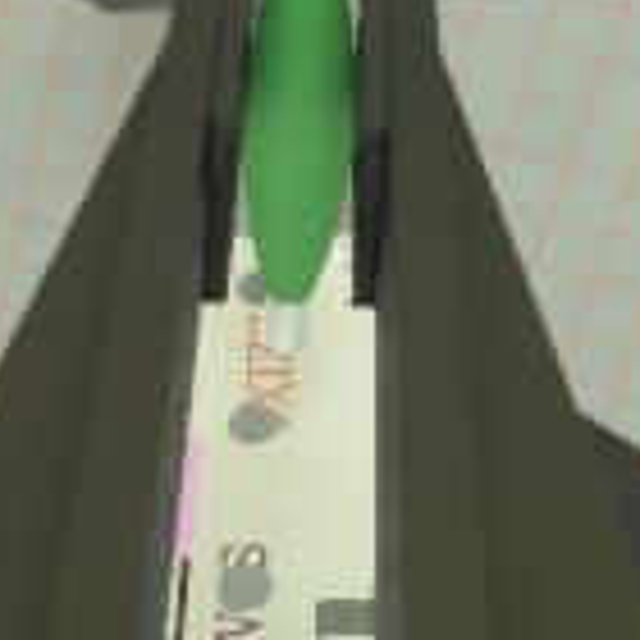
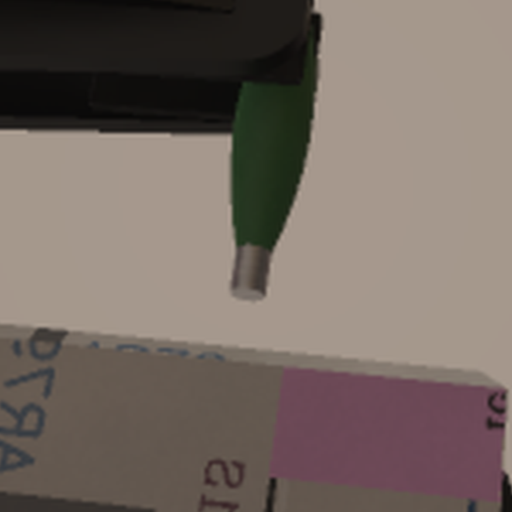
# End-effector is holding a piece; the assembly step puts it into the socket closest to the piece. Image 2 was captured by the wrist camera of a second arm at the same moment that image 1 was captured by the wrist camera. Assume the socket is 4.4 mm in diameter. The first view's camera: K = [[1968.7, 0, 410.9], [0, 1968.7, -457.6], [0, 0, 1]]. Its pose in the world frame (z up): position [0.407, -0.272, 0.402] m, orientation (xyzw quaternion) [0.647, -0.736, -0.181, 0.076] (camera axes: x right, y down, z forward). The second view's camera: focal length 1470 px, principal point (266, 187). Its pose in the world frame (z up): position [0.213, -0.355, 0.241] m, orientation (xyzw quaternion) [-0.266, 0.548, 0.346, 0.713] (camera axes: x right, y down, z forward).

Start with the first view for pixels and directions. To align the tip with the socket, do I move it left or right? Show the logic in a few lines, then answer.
Tip at (287, 337), socket at (253, 423)
Gap along the axis ≈ 11.1 mm
Pushed straight in, it lands at (290, 444)
Its miss has a component of 36.5 px right
Scale that way ≈ 12.3 px/mm
Offset = 36.5 / 12.3 = 3.0 mm
Final answer: left

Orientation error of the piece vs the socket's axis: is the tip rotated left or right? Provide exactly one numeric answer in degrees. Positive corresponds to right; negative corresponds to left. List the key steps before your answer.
Tip at (287, 337)
20 mm back along its center line: (299, 127)
If it were straight, that would be at (280, 128)
The difference has a component of 18.2 px right
At about 13.28 px/mm, that's 18.2 / 13.28 = 1.4 mm
Its rear end leans asin(1.4 / 20) = 4° that way, so its tip points left
Final answer: -4

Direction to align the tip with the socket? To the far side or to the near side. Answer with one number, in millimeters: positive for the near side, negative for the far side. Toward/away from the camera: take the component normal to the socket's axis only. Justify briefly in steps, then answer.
The first view: tip at (287, 337), socket at (253, 423)
The second view: tip at (247, 294), socket at (256, 406)
Let g be the gap along the axis, d the offset away from the first view's camera, and s the offset to the right in the first view
s ≈ 3.0 mm
In the first view it looks 6.1 mm out along the axis: 0.71 g + 0.71 d - 0.01 s = 6.1
In the second view it looks -2.7 mm across the axis (right is positive): 1.0 d - 0.07 s = -2.7
Solving: g = 11.1 mm, d = -2.5 mm
Final answer: -2.5

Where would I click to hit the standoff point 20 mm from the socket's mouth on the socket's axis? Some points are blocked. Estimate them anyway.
(245, 227)

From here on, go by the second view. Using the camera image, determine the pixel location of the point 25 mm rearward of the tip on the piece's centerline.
(278, 88)

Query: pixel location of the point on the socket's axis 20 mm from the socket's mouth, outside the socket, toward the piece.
(281, 235)

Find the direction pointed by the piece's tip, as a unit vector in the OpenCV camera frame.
[-0.14, 0.90, -0.41]

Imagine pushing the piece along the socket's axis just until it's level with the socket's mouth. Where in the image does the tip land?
(232, 393)
